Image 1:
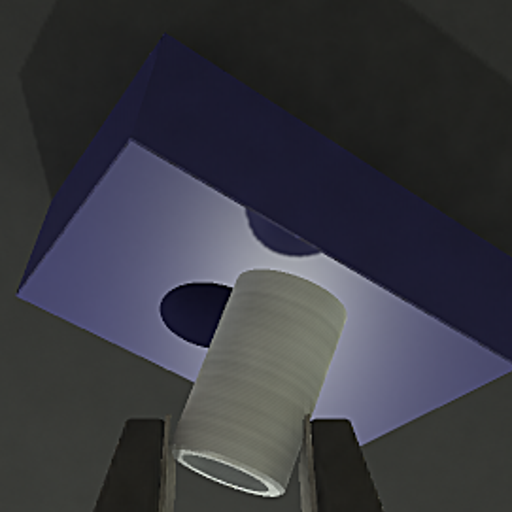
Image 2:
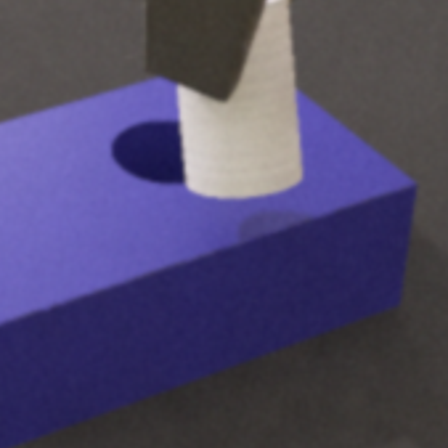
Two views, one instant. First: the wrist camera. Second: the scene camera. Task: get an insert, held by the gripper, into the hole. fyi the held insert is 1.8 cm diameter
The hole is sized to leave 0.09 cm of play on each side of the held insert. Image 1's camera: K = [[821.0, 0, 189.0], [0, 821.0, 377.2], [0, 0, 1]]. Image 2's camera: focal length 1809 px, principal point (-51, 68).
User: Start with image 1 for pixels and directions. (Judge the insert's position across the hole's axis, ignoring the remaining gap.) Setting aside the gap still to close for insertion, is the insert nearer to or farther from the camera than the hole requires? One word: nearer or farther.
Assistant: nearer
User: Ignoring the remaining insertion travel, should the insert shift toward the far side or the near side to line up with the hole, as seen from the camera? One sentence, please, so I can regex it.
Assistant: It should shift toward the far side.
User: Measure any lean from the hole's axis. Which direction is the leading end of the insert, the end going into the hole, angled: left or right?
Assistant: right
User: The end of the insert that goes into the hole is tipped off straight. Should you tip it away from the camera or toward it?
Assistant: away
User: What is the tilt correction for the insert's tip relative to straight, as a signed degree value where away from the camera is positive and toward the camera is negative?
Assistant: +16°
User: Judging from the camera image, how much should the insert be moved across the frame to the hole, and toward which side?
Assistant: 12.5 mm toward the left
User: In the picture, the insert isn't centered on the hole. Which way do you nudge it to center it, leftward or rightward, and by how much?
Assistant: Leftward, 12.5 mm
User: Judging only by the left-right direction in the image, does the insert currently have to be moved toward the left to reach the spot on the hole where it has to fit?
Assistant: Yes
